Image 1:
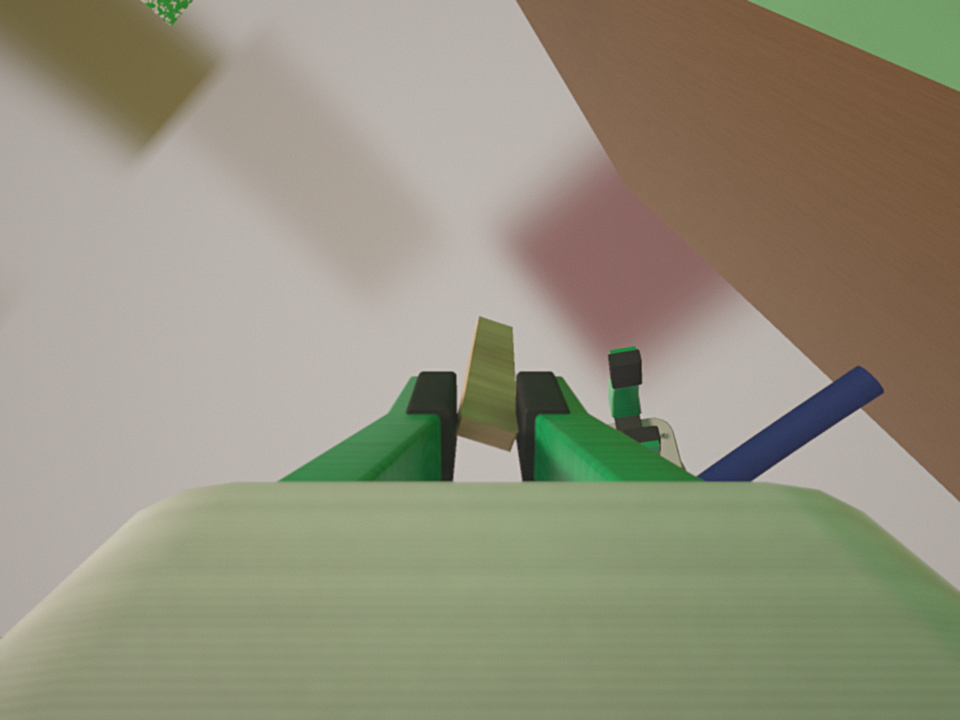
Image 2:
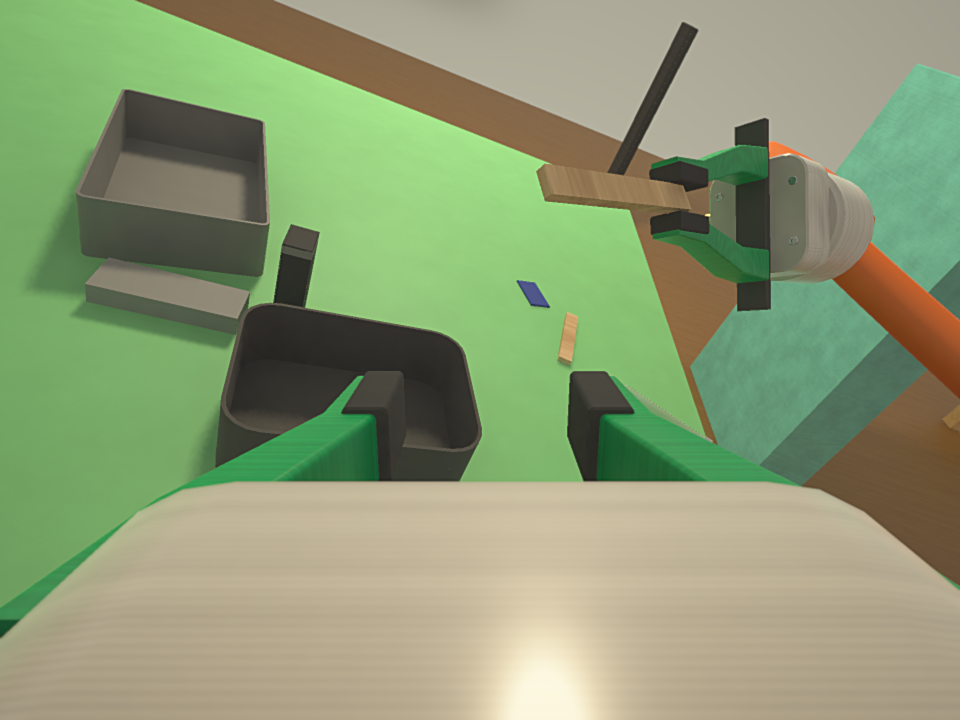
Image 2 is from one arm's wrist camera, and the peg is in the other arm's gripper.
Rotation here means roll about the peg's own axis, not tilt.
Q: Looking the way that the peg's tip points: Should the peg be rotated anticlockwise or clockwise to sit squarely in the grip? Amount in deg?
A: anticlockwise, 18°

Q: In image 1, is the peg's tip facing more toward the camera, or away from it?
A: away

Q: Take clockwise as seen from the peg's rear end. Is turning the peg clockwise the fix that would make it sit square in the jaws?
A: no

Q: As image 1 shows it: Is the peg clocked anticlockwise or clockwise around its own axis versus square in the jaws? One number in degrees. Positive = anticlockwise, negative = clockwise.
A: -18

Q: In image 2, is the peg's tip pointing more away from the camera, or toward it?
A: toward
